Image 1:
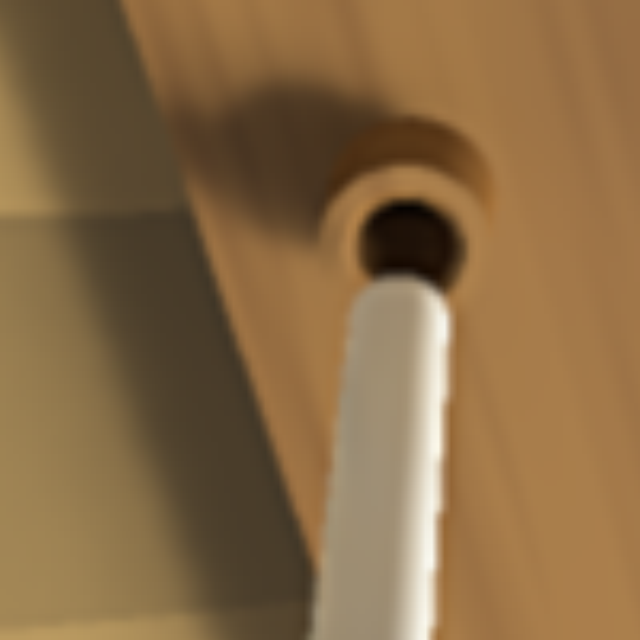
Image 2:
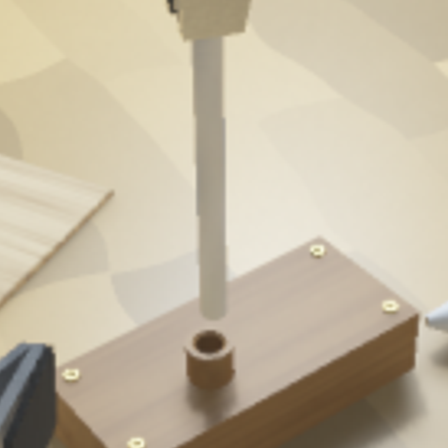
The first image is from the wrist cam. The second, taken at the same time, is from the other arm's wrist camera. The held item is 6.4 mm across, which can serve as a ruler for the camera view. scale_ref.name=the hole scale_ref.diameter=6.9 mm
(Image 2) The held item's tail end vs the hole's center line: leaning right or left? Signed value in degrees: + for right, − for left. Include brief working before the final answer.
Tip at (213, 311)
50 mm back along its center line: (209, 128)
If it were straight, that would be at (205, 130)
The difference has a component of 4.4 px right
At about 4.82 px/mm, that's 4.4 / 4.82 = 0.9 mm
Its tail end leans asin(0.9 / 50) = 1° that way, so its tip points left
So: 1
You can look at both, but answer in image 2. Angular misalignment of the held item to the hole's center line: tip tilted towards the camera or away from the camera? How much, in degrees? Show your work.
If it were straight, the held item would be seen about 49° from end-on
It's seen about 49° from end-on
Its tail end leans 49 - 49 = 0°
So: 0 degrees
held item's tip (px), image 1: (398, 322)
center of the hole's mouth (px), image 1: (404, 250)
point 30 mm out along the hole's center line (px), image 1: (384, 426)
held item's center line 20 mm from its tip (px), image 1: (387, 451)
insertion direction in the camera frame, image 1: [0.13, -0.50, 0.86]
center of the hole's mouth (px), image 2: (209, 342)
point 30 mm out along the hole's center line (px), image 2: (204, 244)
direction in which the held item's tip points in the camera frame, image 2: [0.02, 0.73, 0.69]
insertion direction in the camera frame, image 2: [0.04, 0.72, 0.70]
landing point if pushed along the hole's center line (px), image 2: (215, 340)
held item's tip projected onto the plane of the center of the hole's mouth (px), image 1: (404, 270)
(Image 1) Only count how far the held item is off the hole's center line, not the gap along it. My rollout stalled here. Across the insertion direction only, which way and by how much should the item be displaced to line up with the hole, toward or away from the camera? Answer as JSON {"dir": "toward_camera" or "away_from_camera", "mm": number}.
{"dir": "toward_camera", "mm": 1.5}
